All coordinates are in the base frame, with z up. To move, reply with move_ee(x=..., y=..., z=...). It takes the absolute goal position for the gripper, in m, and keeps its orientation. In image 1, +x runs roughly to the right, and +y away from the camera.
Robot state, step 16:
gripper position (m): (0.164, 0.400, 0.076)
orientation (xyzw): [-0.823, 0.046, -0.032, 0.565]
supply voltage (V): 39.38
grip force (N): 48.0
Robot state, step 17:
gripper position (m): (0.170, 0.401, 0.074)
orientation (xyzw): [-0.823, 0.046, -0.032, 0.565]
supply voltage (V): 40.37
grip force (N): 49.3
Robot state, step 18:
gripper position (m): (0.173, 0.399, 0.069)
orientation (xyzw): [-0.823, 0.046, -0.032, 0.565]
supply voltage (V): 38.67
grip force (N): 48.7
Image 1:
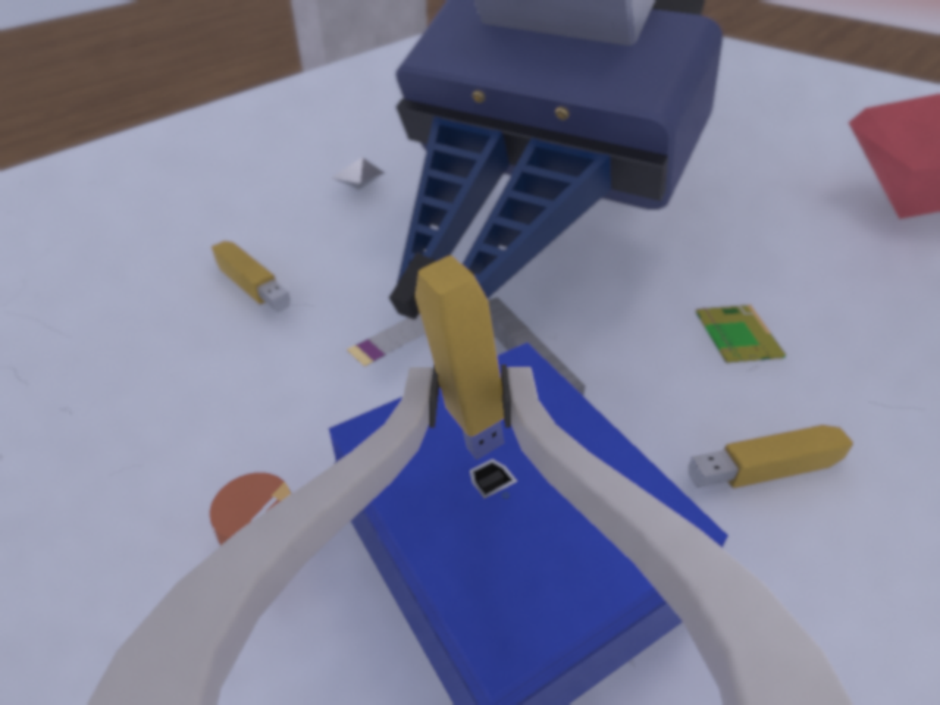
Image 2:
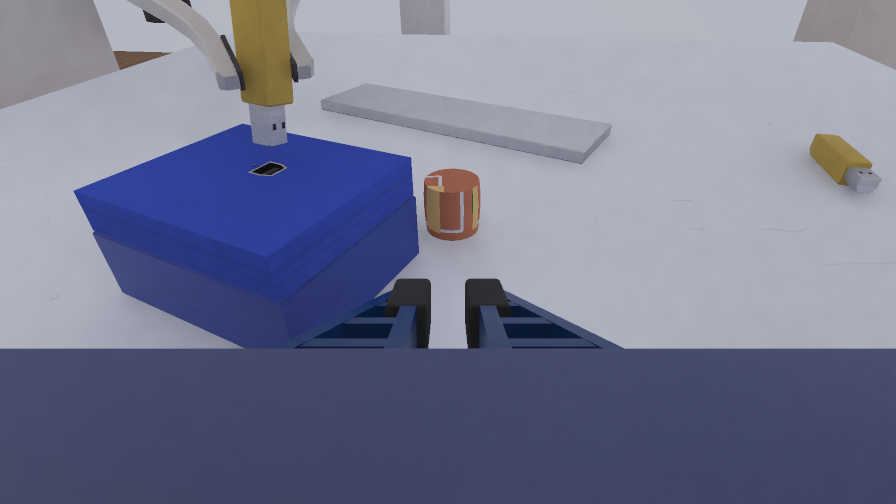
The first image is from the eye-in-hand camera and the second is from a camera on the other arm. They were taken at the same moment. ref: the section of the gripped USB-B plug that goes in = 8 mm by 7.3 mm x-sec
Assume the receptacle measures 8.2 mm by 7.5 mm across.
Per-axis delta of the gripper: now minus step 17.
(0.003, -0.002, -0.005)
